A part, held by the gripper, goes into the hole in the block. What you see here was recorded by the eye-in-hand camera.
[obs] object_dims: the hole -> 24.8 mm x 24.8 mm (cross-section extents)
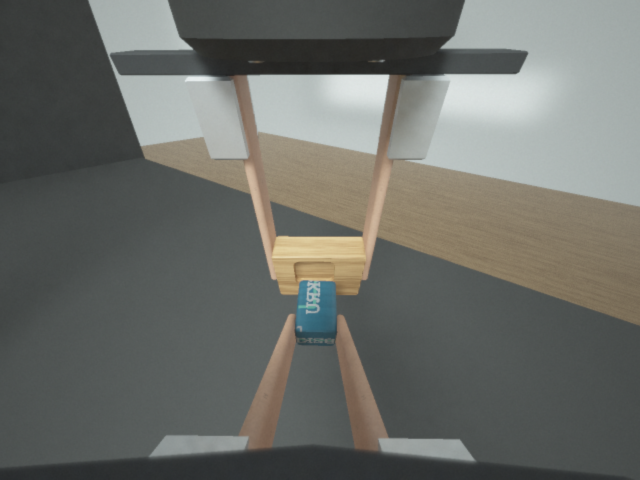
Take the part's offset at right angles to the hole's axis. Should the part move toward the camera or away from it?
toward
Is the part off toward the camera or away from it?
away
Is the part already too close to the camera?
No
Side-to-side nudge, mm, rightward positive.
-2 mm
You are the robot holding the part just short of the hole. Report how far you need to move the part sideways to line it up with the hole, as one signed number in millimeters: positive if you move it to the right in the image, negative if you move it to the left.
-2 mm
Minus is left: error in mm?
2 mm
